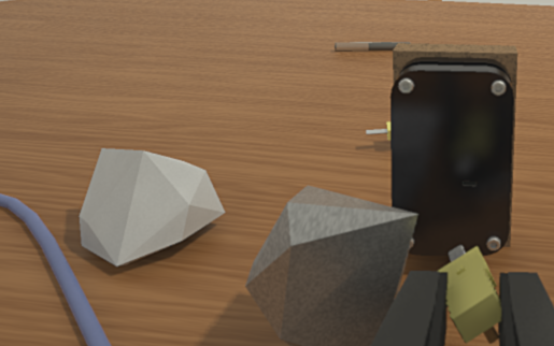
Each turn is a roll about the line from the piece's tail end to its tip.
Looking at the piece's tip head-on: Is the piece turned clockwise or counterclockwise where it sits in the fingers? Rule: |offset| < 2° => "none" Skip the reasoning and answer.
clockwise
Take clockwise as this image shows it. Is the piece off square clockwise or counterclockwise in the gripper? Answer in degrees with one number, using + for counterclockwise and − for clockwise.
29
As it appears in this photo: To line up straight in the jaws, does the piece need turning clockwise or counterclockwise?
clockwise
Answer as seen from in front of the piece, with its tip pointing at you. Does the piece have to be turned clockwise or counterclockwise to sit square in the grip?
counterclockwise
